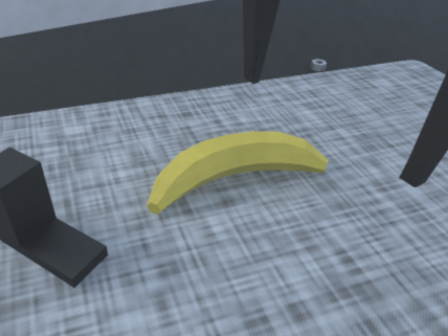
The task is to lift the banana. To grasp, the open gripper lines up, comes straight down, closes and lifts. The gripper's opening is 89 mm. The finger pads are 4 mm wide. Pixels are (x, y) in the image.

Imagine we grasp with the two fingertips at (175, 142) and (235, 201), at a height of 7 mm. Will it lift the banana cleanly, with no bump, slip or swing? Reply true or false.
true
